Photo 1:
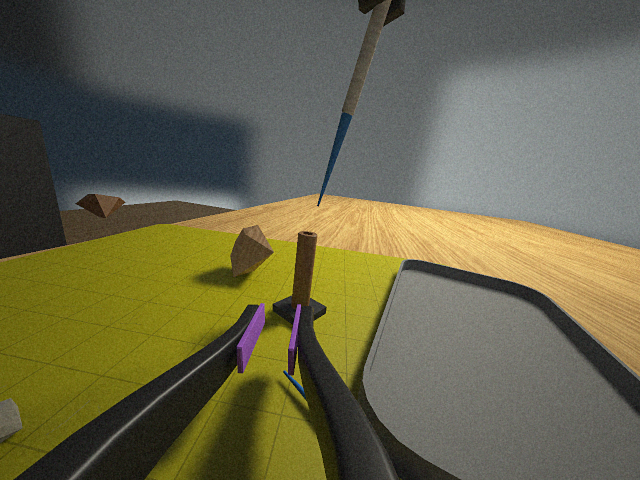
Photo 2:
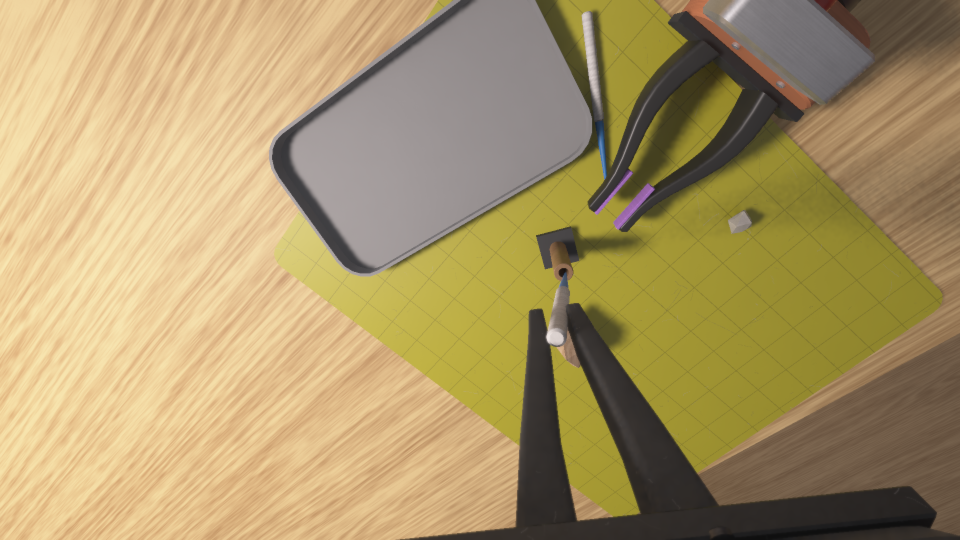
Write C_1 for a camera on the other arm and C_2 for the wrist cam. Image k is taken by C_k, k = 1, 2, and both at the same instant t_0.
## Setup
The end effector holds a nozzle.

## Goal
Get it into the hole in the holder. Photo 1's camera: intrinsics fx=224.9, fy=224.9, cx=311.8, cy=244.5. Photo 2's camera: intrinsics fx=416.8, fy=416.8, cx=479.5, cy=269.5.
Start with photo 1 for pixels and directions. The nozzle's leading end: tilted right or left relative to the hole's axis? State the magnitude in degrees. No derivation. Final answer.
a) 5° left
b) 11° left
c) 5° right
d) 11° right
b

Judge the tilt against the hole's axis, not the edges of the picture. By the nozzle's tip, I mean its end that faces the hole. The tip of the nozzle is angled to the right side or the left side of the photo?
It is angled to the left side.

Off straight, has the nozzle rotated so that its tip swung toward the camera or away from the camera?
Away from the camera

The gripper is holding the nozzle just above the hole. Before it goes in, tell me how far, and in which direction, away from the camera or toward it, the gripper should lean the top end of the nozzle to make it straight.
4 degrees, away from the camera

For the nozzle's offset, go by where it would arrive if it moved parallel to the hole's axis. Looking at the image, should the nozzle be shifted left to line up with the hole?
Yes

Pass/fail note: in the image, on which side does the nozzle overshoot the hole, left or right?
Right

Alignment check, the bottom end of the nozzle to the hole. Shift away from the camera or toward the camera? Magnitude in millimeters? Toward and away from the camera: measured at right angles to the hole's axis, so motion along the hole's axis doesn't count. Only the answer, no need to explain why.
Away, 5.0 mm

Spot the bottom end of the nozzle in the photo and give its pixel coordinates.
(317, 206)

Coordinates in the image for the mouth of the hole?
(307, 233)

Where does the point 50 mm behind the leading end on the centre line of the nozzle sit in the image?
(346, 115)

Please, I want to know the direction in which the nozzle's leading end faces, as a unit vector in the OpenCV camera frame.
[-0.29, 0.89, 0.35]

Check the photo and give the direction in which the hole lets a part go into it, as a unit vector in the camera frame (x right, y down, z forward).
[-0.11, 0.95, 0.29]

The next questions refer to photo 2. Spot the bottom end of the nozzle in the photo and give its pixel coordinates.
(565, 273)

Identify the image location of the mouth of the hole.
(563, 272)

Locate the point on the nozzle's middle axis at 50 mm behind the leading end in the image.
(563, 292)

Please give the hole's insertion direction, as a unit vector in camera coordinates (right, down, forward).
[0.10, -0.34, 0.94]

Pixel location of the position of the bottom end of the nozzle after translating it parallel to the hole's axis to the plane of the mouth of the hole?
(563, 263)

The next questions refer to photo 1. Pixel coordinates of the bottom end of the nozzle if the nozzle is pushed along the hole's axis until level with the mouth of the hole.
(314, 236)

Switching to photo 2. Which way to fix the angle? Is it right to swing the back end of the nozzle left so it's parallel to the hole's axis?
No
